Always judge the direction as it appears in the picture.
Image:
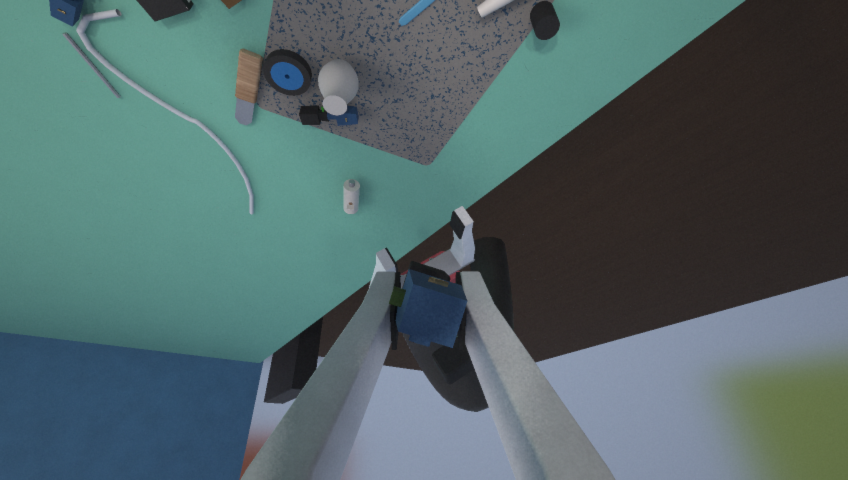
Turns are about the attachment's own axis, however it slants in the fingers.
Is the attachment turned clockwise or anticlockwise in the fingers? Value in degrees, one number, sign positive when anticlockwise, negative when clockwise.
-17.7
